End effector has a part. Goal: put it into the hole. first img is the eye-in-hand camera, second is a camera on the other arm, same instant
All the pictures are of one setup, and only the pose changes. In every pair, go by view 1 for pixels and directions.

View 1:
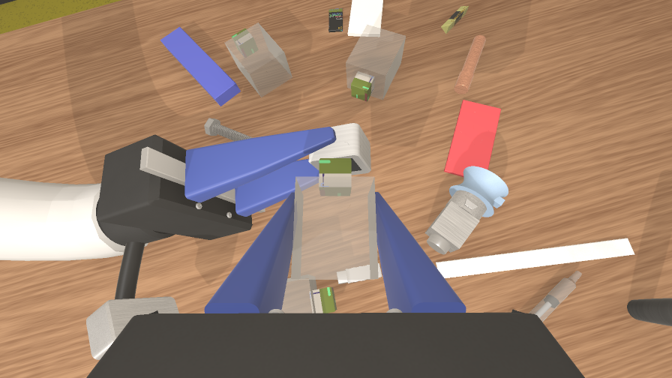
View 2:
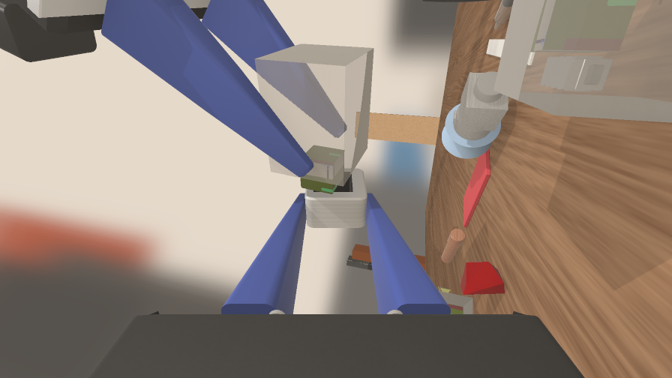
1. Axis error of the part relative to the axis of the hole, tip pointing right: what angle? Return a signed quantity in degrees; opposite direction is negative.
0

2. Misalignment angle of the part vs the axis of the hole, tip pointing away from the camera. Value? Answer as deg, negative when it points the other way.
0

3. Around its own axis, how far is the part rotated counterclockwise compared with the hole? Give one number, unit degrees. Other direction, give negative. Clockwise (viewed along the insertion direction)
-20
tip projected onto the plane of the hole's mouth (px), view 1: (335, 163)
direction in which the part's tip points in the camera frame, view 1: [0.00, -0.96, 0.30]

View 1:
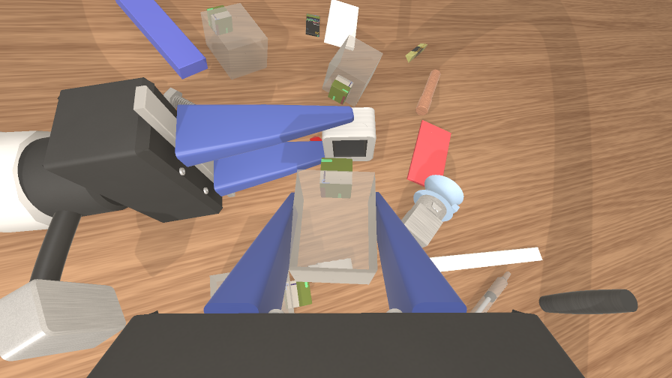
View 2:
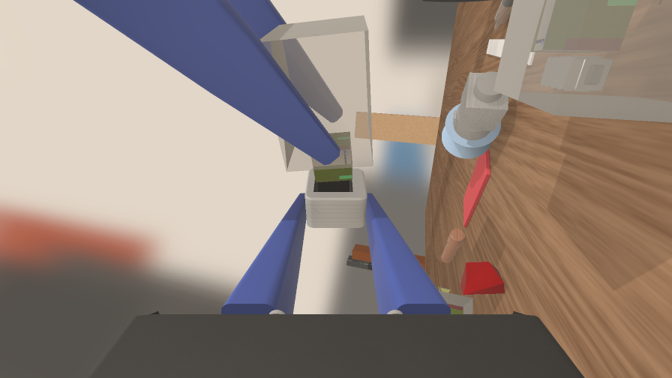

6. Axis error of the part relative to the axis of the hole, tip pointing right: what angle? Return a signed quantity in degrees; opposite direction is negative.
2

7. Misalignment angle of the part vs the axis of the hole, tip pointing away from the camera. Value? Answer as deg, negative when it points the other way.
6

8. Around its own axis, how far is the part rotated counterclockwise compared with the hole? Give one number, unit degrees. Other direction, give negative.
-2
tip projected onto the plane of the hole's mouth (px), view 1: (336, 149)
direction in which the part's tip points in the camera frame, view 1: [0.04, -0.89, 0.46]

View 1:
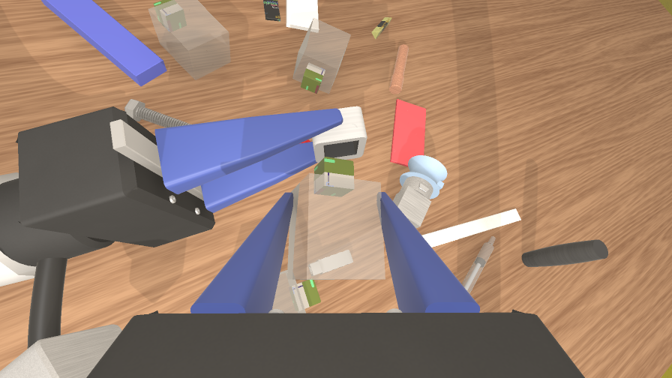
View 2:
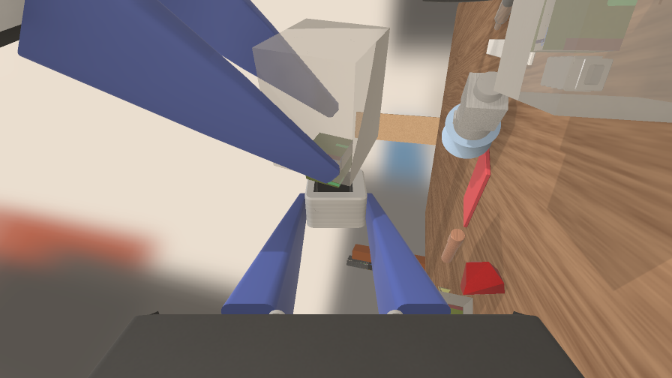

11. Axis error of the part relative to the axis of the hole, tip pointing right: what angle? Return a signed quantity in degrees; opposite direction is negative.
9

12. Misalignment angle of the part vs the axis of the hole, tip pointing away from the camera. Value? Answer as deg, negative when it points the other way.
1

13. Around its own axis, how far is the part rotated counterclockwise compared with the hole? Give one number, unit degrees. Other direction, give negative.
-22
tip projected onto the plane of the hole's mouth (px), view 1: (331, 150)
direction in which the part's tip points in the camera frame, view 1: [0.00, -0.96, 0.28]

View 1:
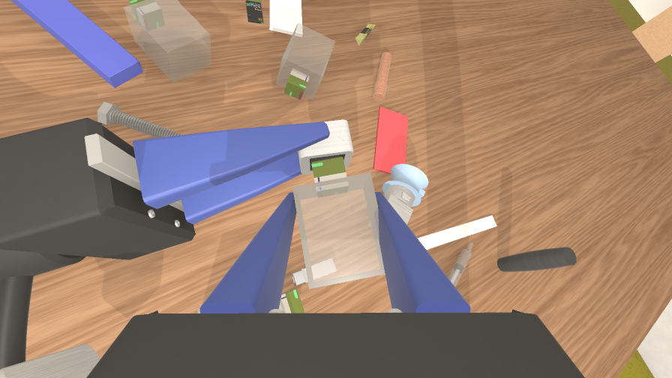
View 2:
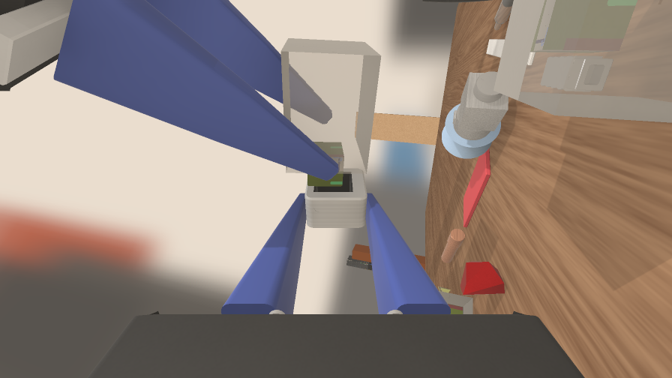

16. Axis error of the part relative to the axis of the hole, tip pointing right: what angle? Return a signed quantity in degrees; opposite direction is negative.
-1

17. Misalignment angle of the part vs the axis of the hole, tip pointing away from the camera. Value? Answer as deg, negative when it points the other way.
-3

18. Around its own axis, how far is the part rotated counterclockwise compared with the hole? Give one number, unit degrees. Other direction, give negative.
4
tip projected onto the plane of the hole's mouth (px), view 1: (326, 159)
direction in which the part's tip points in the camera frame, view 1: [-0.19, -0.96, 0.21]

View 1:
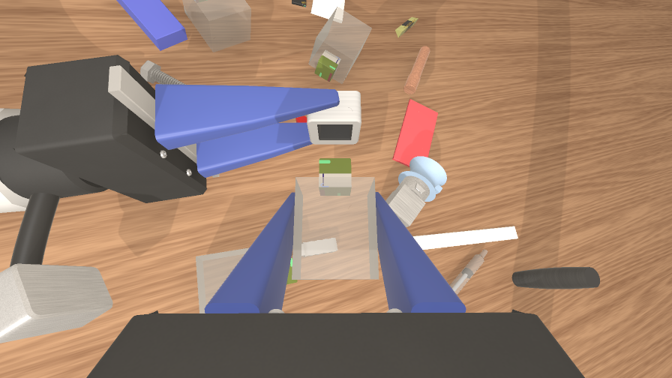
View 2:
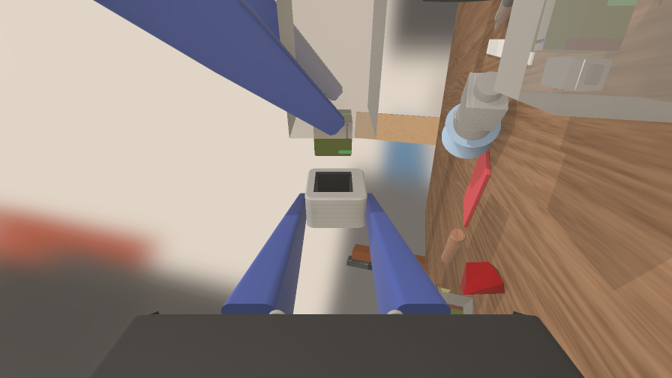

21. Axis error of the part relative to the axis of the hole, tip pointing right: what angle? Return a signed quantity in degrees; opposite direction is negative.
0

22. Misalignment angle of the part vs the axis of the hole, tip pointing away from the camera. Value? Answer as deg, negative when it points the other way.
0

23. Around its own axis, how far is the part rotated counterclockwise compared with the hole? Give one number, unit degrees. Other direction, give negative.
0
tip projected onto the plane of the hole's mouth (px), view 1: (335, 132)
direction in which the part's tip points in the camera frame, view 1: [0.00, -0.96, 0.28]

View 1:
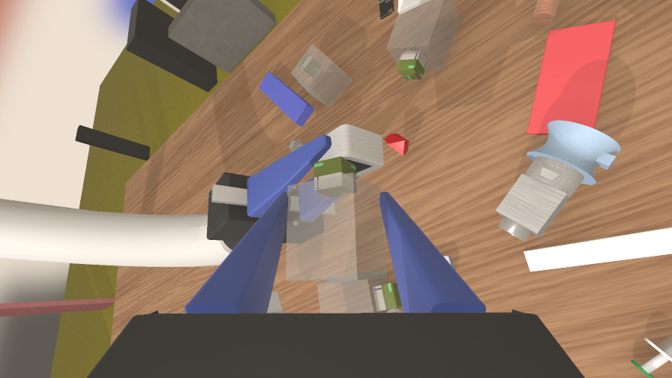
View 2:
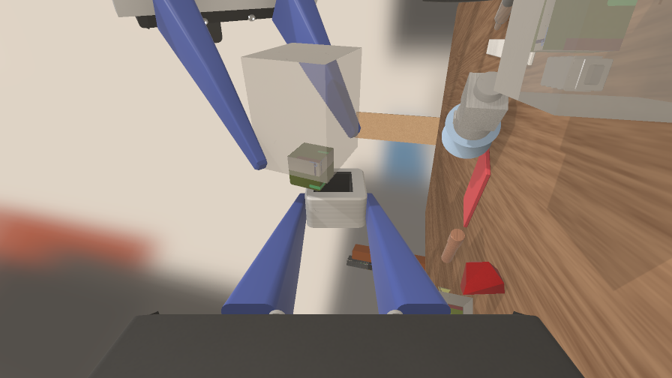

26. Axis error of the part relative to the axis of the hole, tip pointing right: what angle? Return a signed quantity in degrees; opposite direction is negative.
0

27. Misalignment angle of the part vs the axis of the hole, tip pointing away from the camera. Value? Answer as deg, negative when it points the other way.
0

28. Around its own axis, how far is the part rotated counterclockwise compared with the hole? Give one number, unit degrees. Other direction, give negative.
-23
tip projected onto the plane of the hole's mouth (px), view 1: (335, 163)
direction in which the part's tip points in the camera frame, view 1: [-0.02, -0.96, 0.27]
